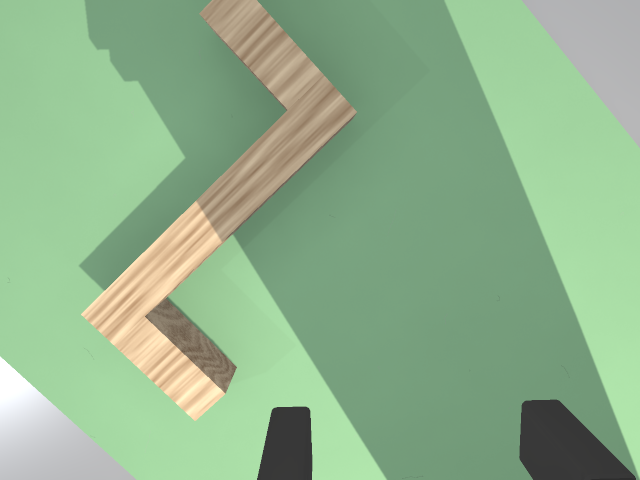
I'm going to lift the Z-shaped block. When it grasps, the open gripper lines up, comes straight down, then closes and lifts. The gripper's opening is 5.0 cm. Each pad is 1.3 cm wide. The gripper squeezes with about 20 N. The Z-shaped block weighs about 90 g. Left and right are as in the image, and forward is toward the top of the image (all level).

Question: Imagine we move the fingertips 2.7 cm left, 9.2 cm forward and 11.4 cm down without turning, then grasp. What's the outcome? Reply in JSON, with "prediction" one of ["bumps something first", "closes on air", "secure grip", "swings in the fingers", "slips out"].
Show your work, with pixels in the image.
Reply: Open fingertips: (259, 105) and (367, 101)
Their height above the table: 1.0 cm
Way in: clear.
The fingers overlap it by 1.8 cm from their tips.
Width at the pads: 3.8 cm
Once gripped, the pads press on it about 30° from head-on.
Weight: about 90 g
Center of mass: (220, 213), 6.6 cm horizontally from the middle of where it's gripped
The pads can hold that.
Answer: {"prediction": "secure grip"}
